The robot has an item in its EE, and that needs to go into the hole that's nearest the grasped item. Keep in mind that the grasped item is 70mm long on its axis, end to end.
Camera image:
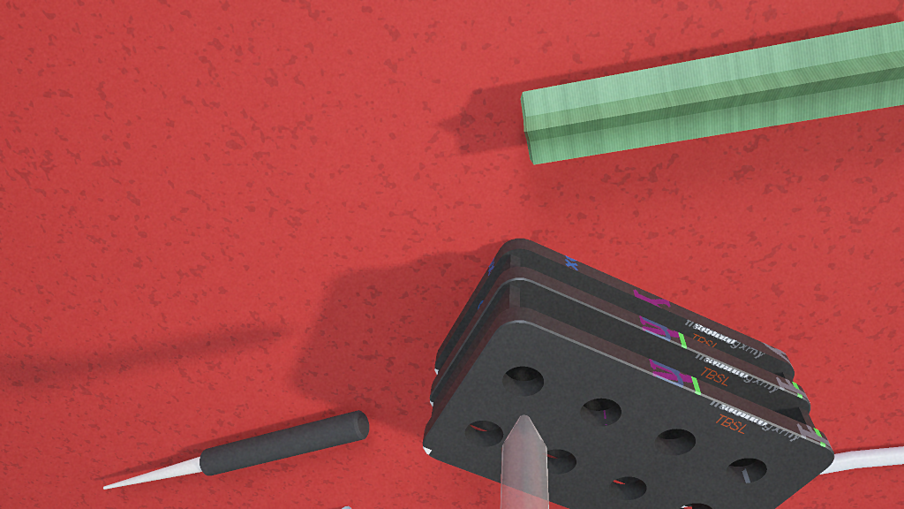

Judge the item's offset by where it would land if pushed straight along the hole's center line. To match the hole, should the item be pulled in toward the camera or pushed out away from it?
Pushed out

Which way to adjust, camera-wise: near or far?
Far.

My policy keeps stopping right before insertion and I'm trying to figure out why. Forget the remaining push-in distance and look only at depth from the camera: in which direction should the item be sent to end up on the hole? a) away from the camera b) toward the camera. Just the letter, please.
a
